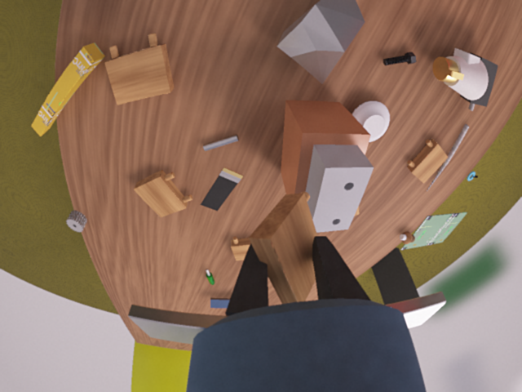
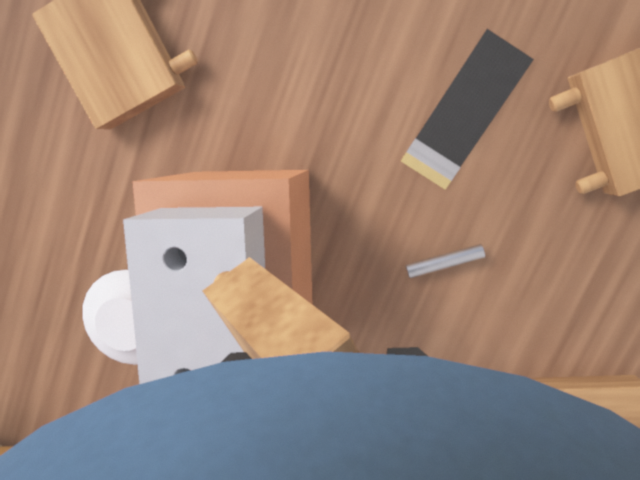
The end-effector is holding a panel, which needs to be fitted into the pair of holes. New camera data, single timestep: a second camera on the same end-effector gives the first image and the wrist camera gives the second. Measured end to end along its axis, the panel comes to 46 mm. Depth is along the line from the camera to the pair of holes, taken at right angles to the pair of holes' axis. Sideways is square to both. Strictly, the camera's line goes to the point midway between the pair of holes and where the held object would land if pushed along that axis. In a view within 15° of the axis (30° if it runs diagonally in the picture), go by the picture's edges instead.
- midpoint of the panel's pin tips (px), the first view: (313, 219)
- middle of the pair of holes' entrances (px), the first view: (342, 205)
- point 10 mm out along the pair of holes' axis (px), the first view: (347, 217)
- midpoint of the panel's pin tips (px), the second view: (257, 333)
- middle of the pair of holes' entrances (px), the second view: (180, 320)
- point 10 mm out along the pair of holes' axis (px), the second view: (164, 335)
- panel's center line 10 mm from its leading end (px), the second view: (276, 352)
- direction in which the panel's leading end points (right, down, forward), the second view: [-0.51, -0.27, 0.82]
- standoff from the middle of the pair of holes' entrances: 9 mm
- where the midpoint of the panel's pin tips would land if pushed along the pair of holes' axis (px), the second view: (264, 320)
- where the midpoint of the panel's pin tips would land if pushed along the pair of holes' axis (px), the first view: (309, 208)
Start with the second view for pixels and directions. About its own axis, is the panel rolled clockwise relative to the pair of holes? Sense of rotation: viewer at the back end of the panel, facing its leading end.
no
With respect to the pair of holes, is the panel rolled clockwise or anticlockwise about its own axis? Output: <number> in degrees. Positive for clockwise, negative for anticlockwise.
-27
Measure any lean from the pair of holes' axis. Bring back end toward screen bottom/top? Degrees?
Toward screen top, 6°
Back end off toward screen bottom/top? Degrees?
Toward screen bottom, 6°
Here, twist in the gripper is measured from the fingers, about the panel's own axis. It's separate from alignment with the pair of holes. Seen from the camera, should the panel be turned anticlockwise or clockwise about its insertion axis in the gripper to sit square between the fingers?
Clockwise
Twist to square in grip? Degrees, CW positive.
+24°
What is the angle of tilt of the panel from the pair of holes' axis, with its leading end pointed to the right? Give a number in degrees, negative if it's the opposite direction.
-35
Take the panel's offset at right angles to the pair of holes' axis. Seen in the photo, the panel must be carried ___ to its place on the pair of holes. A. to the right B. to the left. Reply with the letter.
B
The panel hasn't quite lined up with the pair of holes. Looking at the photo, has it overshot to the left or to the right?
It has overshot to the right.
